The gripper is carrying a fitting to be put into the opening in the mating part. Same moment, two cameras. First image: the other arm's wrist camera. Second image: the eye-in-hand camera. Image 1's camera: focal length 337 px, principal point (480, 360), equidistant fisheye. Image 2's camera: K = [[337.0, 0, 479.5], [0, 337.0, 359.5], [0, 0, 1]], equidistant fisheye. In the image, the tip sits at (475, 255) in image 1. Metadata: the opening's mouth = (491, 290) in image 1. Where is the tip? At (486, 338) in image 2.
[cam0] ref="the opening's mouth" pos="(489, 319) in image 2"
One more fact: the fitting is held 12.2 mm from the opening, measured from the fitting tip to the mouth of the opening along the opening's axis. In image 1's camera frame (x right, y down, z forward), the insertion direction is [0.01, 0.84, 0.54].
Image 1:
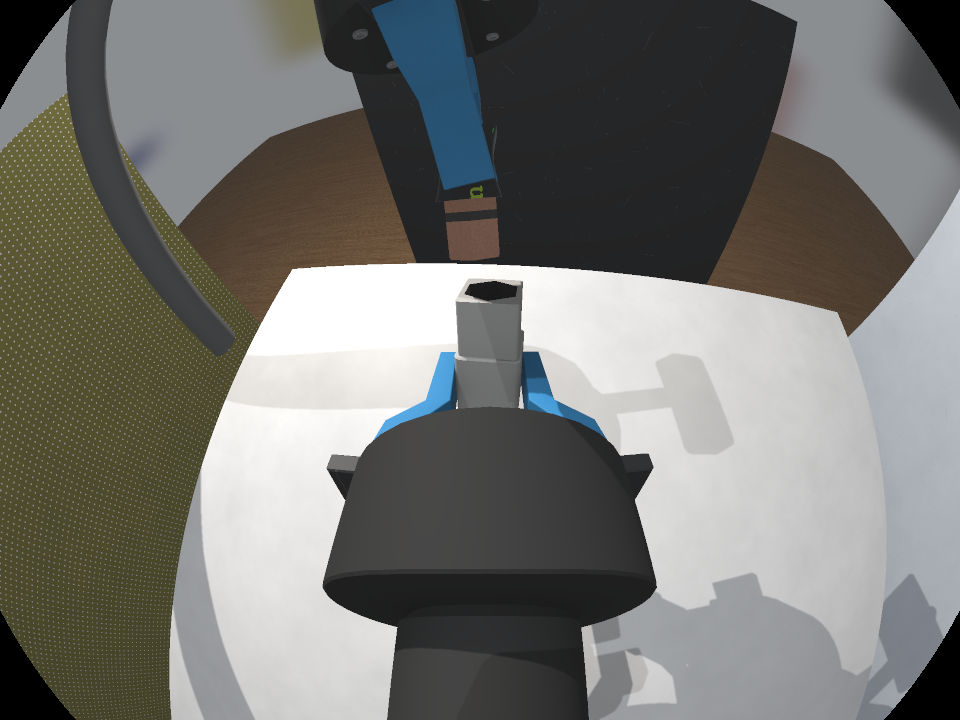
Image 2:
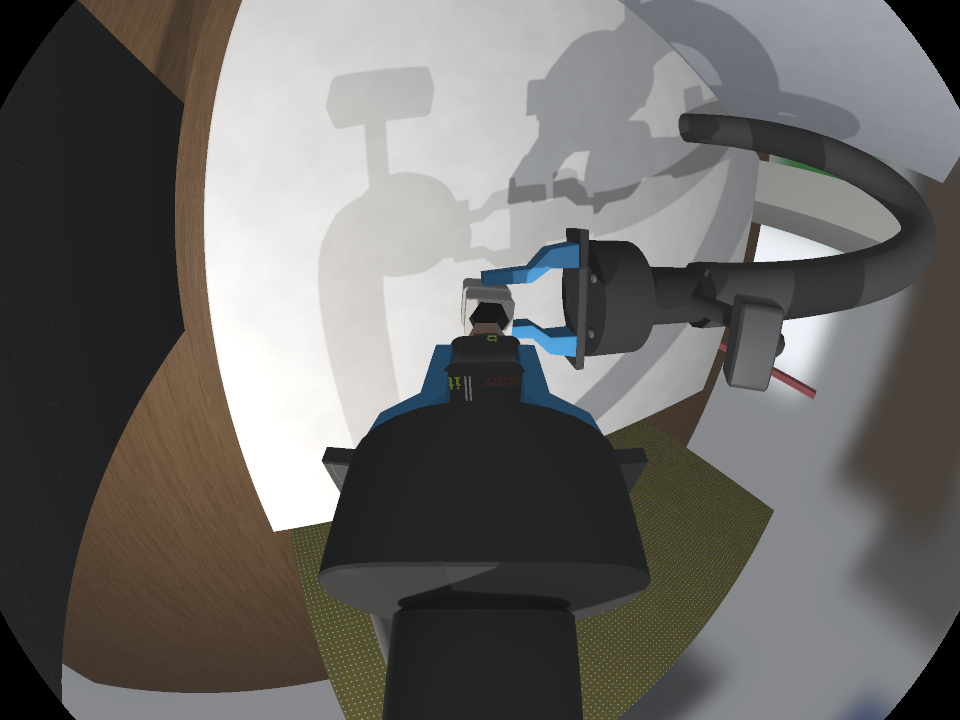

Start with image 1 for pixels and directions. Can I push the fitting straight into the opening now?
No. Swing the fitting's tail end 4° to the right and 5° toward the viewer, pivoting on its tip. Twist it 7° clockwise, as seen from its tail end. Shift the fitting 6 mm to the right and 3 mm toward the viewer. Then guide it straight in.
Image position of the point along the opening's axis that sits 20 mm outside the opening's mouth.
(491, 236)
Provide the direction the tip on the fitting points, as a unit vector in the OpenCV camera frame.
[0.08, 0.89, 0.45]
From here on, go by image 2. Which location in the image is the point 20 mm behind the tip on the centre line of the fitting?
(485, 357)
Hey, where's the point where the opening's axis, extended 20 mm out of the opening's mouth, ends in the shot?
(492, 332)
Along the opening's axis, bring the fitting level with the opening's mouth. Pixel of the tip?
(485, 330)
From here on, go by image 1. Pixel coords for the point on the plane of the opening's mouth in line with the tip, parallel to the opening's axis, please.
(476, 287)
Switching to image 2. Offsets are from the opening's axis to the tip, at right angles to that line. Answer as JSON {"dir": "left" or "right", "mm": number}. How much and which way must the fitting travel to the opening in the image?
{"dir": "right", "mm": 3}
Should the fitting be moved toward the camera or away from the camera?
toward the camera
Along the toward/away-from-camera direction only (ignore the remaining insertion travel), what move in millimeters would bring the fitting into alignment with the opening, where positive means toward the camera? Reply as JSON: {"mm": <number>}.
{"mm": 5}
